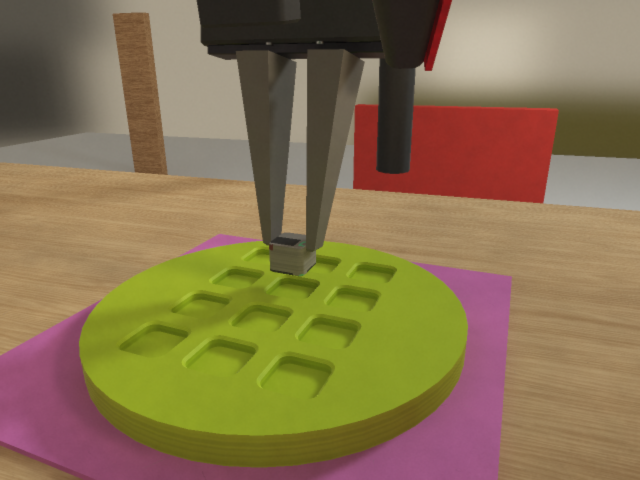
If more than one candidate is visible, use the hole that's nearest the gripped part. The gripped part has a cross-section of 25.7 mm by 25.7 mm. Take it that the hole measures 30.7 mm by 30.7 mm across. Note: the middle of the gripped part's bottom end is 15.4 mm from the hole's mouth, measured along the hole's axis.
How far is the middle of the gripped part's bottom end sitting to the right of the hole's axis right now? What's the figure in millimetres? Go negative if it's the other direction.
+1.0
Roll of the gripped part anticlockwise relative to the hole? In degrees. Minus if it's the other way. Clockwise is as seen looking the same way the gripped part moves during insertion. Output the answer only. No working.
0
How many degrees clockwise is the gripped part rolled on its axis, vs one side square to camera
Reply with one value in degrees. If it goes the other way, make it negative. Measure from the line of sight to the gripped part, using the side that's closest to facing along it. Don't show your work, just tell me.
+26
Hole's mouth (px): [292, 286]
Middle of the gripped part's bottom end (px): [293, 267]
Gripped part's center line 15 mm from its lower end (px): [292, 247]
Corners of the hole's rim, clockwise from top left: [262, 292], [282, 274], [320, 281], [303, 299]
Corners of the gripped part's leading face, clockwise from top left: [269, 271], [285, 258], [316, 263], [302, 277]
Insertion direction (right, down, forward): [0.00, 0.94, 0.35]
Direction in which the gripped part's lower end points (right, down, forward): [0.00, 0.94, 0.35]
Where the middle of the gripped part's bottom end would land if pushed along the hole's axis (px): [293, 287]
